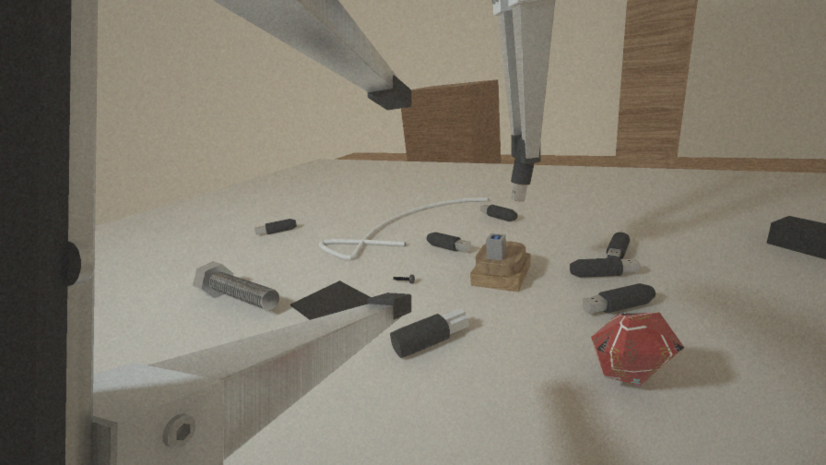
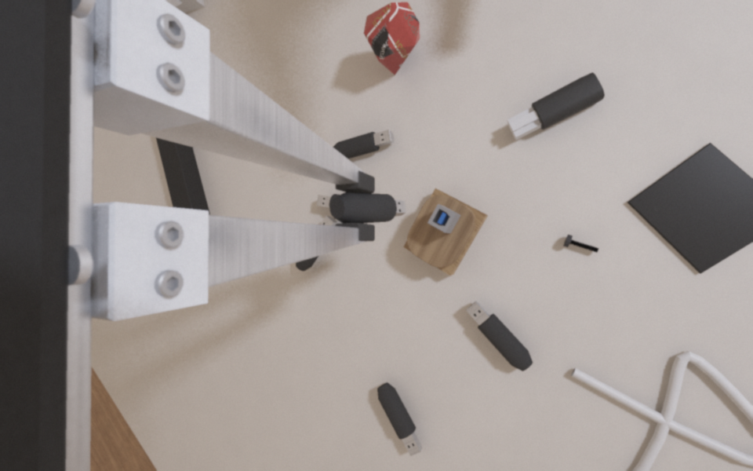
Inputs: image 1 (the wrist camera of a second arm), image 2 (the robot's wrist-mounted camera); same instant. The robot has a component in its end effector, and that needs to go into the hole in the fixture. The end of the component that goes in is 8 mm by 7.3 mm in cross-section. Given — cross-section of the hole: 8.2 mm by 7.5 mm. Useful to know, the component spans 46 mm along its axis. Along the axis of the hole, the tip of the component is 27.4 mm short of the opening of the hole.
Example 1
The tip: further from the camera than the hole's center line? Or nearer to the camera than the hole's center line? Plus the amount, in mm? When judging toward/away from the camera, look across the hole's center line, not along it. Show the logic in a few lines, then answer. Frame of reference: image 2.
Image 2: tip at (399, 207), hole at (441, 218)
Image 1: tip at (517, 200), hole at (495, 237)
Let g be the gap along the axis, d the offset away from image 2's camera, and s the offset downward in image 2
s ≈ -0.1 mm
In image 2 it looks 21.4 mm out along the axis: 0.23 g + 0.97 d = 21.4
In image 1 it looks 25.0 mm out along the axis: 0.92 g - 0.01 d + 0.39 s = 25.0
Solving: g = 27.4 mm, d = 15.6 mm
So: 15.6 mm further

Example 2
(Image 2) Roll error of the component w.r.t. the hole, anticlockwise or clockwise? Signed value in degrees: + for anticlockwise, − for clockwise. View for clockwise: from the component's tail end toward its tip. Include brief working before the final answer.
Across its tip, its midline runs from (398, 200) to (400, 215)
Matched to the hole, that would run from (402, 200) to (396, 215)
So it's rolled about 35° anticlockwise
So: 35

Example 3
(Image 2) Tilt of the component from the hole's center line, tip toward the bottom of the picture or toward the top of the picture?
up

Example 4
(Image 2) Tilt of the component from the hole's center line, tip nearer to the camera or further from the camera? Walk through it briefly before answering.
Tip at (399, 207)
30 mm back along its center line: (362, 208)
If it were straight, that would be at (375, 202)
The difference has a component of 12.7 px further from the camera
At about 2.11 px/mm, that's 12.7 / 2.11 = 6.0 mm
Its tail end leans asin(6.0 / 30) = 12° that way, so its tip points nearer to the camera
So: nearer
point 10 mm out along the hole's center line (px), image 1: (495, 224)
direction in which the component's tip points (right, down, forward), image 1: [-0.11, 0.95, 0.28]
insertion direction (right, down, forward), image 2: [0.40, 0.01, 0.92]
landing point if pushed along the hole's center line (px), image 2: (415, 211)
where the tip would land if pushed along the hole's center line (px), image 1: (517, 236)

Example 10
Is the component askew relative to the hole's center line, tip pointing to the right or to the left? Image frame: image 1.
left

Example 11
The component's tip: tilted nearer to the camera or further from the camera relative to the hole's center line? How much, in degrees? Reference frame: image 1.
8° nearer

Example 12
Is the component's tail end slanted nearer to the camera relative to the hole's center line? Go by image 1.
no
